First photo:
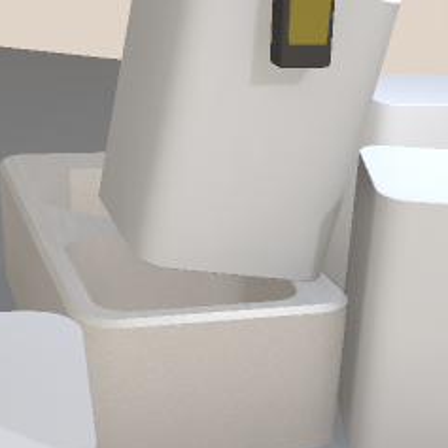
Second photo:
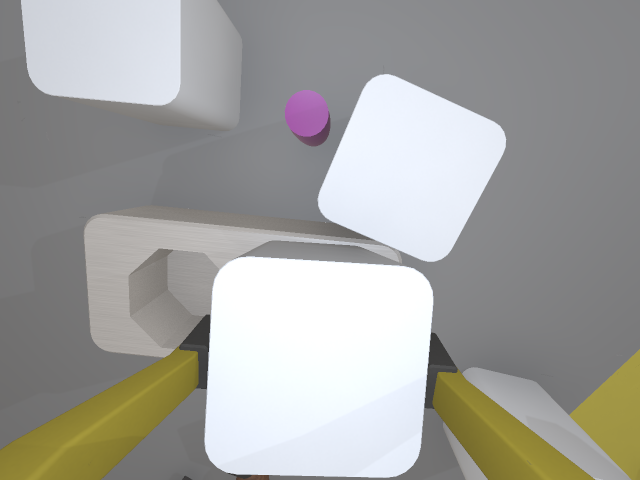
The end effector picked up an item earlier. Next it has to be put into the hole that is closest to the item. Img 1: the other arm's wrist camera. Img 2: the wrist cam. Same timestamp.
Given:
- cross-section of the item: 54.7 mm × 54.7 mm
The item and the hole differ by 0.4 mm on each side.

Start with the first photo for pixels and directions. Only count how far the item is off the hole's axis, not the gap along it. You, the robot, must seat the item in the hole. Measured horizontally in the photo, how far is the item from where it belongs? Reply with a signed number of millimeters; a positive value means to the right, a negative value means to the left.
+8 mm
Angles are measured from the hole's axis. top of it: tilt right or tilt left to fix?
left
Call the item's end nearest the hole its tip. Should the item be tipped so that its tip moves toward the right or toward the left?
Its tip should move toward the right.
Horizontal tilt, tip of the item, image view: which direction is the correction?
Right
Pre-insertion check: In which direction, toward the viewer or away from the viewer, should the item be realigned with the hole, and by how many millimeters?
Toward the viewer, 11 mm
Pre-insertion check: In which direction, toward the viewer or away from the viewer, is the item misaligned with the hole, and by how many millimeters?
Away from the viewer, 11 mm
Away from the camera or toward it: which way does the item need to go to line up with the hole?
toward
